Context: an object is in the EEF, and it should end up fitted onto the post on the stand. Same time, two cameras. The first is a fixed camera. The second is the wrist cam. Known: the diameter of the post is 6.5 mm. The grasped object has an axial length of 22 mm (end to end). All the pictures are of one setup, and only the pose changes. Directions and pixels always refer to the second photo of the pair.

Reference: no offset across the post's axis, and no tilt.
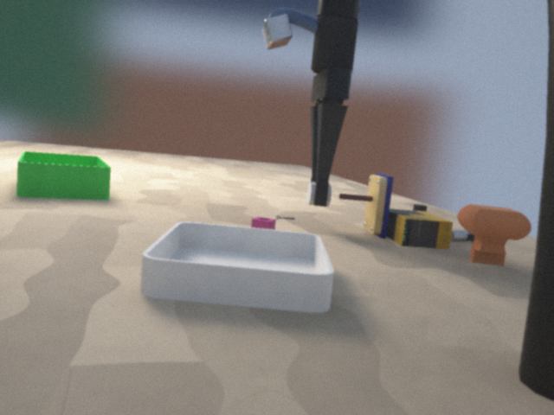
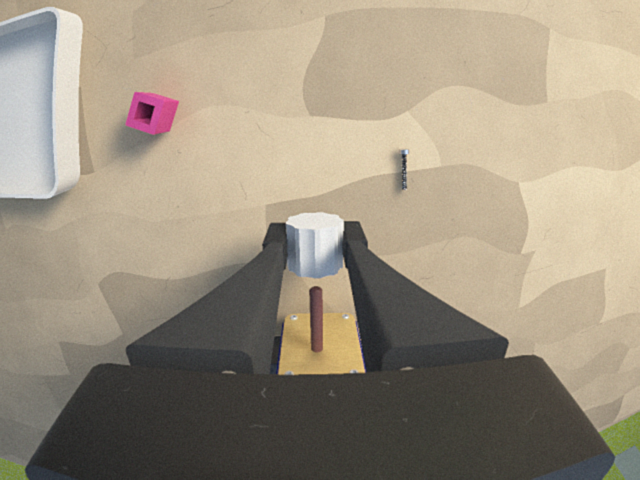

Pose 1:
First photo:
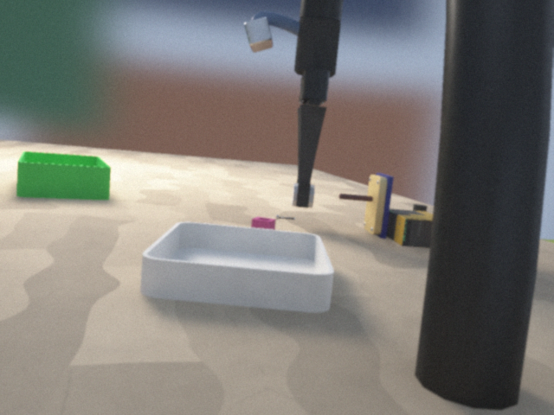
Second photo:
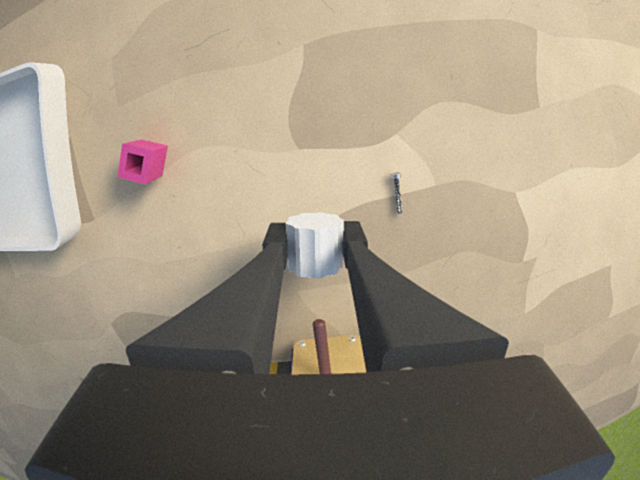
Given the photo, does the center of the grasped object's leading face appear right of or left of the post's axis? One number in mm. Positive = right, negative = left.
1.7
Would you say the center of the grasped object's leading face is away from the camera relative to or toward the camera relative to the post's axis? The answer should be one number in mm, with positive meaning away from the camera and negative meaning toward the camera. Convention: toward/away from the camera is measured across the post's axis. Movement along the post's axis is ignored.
3.1
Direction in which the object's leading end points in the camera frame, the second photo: [0.01, 0.94, 0.35]

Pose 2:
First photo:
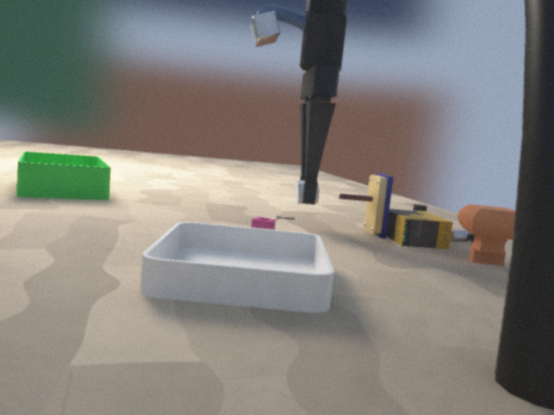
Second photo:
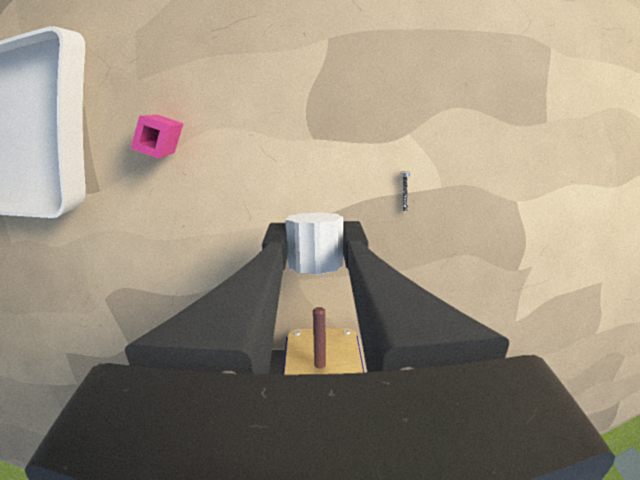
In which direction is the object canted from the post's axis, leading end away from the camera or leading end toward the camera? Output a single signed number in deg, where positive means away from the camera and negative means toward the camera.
-6
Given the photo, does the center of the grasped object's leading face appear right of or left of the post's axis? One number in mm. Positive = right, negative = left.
-1.4
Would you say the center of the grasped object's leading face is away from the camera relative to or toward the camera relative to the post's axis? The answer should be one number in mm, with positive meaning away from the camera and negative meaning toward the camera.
-2.5
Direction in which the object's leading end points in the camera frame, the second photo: [0.02, 0.97, 0.24]

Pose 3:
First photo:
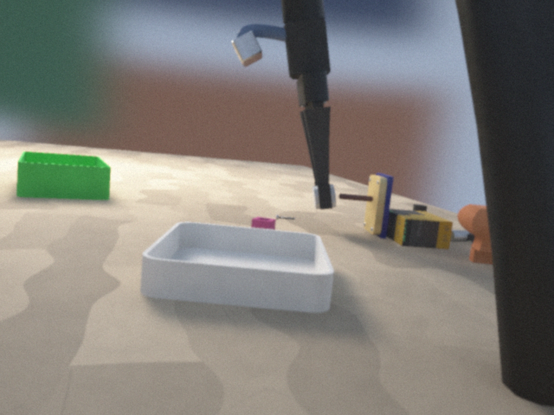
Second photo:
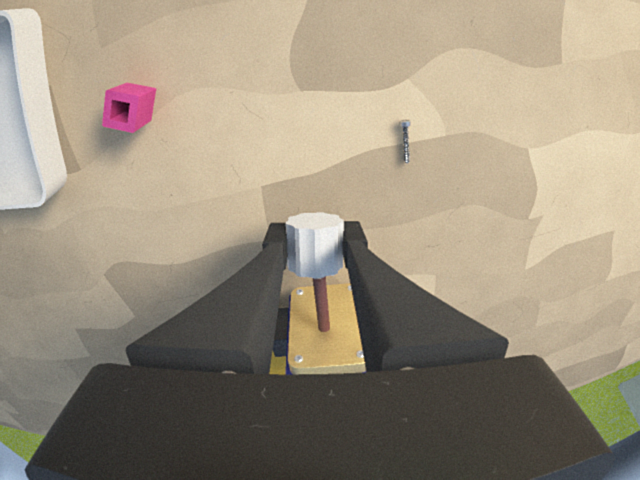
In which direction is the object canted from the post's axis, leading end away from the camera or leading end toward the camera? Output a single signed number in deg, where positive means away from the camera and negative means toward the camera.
-12
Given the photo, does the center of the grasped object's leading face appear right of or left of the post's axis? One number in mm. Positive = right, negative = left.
-1.2
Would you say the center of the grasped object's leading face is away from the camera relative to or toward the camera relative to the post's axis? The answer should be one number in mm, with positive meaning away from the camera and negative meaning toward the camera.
-0.2
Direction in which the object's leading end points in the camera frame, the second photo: [0.01, 0.94, 0.35]

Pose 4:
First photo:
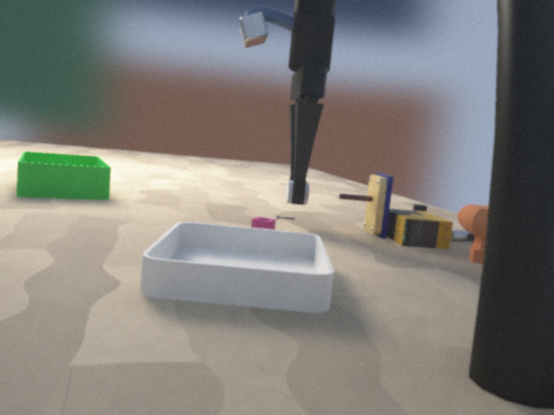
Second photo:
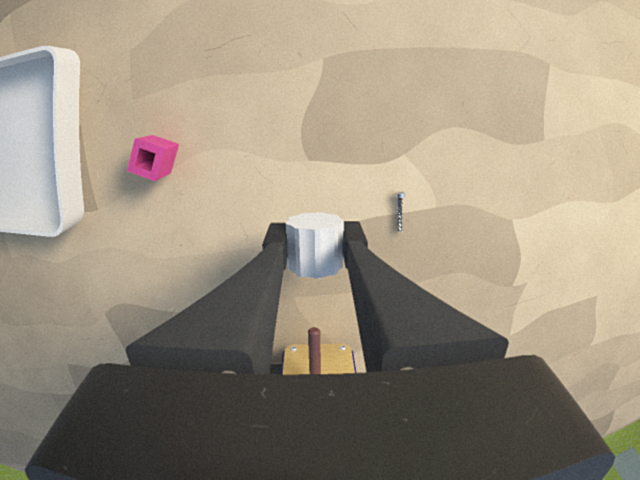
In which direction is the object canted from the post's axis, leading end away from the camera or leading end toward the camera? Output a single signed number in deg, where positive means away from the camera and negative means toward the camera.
0
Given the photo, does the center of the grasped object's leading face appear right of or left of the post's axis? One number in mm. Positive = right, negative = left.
1.3
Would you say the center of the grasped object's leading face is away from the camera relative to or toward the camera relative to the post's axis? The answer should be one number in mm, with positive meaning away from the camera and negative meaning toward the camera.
0.4
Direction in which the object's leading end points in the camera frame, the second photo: [0.01, 0.94, 0.35]

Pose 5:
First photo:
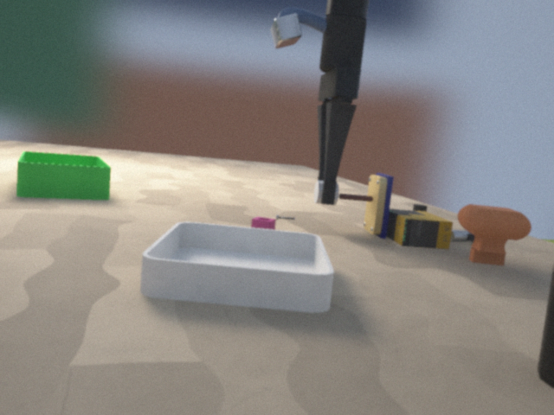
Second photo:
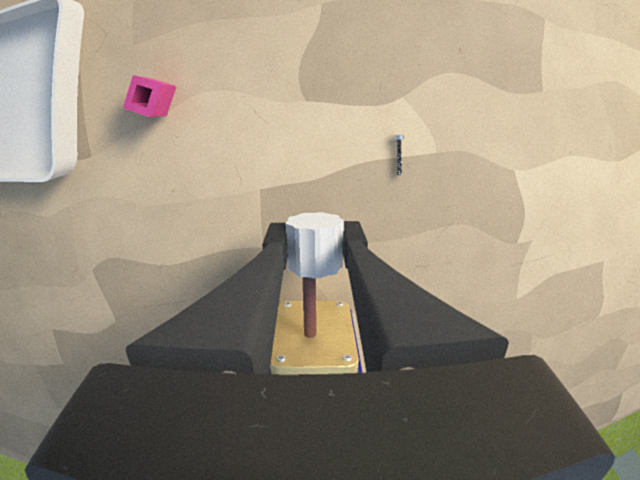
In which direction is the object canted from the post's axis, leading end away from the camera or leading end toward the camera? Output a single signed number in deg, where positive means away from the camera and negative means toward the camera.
0
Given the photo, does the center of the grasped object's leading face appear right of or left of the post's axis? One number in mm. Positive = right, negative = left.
3.0
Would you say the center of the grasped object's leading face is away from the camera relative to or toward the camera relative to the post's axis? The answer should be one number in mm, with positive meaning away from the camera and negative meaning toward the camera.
-2.0
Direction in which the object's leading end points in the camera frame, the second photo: [0.01, 0.94, 0.35]
